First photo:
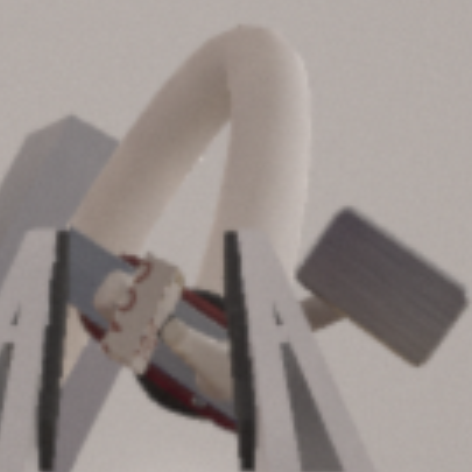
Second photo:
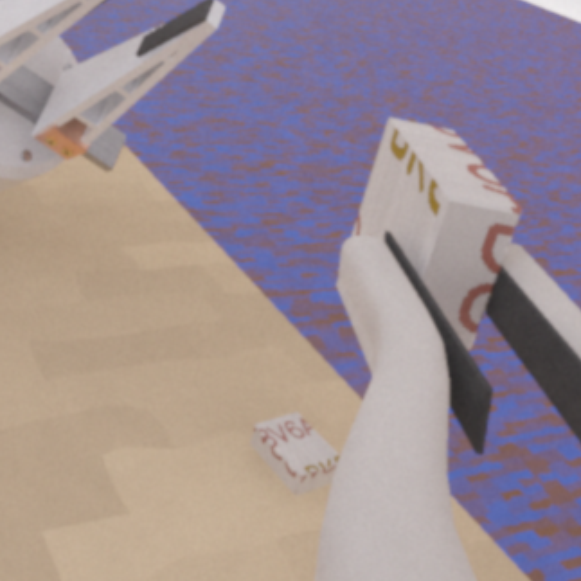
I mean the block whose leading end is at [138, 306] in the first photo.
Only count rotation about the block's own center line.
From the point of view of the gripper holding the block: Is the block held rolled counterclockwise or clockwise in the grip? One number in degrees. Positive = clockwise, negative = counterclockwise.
9

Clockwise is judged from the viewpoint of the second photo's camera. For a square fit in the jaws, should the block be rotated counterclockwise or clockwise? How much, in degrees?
Counterclockwise, 9 deg

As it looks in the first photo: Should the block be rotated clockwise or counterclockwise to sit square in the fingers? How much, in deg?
Clockwise, 9 deg
